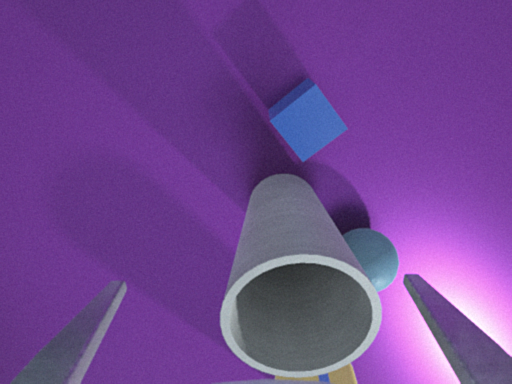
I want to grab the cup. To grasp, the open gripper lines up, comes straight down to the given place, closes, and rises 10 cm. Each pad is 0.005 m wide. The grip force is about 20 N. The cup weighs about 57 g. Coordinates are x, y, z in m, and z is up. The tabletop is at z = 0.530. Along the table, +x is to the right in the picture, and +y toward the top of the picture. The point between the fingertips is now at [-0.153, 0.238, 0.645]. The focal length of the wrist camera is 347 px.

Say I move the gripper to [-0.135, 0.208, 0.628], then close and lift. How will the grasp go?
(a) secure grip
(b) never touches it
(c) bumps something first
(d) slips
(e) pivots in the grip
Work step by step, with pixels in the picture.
Open fingertips: [195, 316] and [417, 311]
Their height above the table: 0.098 m
Way in: clear.
The fingers overlap it by 0.006 m from their tips.
Width at the pads: 0.062 m
Once gripped, the pads press on it about 5° from head-on.
Weight: about 57 g
Center of mass: [289, 247], 0.006 m horizontally from the middle of where it's gripped
The pads can hold that.
Answer: a
